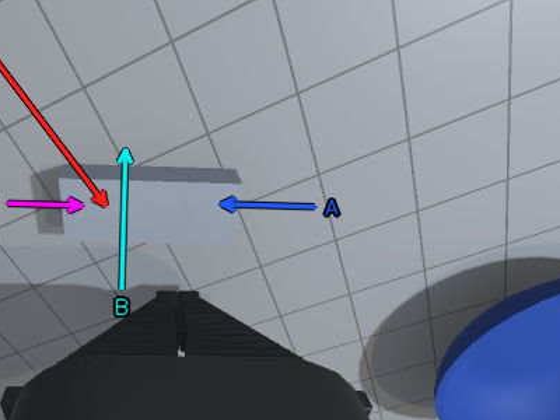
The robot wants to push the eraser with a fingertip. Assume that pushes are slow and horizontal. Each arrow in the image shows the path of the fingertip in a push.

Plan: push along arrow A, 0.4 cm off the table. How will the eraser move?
It slides along with almost no turn.
